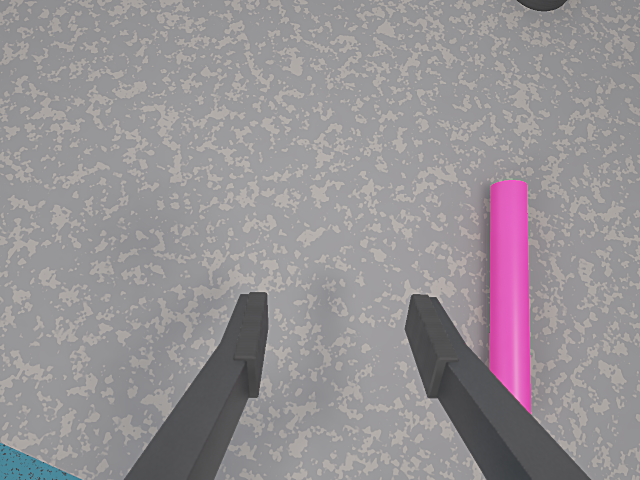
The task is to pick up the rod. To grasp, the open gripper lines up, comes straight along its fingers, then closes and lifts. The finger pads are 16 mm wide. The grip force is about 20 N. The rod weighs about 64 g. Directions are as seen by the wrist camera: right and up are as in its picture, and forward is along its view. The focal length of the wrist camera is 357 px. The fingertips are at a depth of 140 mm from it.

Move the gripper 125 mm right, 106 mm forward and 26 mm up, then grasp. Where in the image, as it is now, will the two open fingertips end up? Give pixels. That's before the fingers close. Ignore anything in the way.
(472, 241) and (549, 243)

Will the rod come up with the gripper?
Yes
